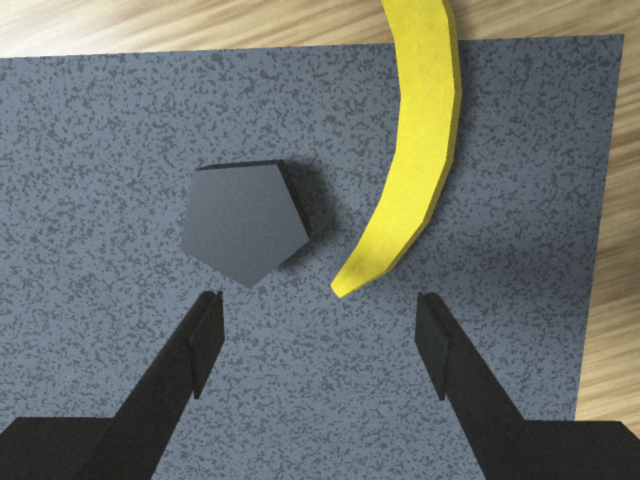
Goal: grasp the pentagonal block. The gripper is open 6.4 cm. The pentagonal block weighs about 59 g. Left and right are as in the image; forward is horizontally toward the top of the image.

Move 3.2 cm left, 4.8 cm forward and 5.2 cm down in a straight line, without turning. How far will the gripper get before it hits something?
All the way
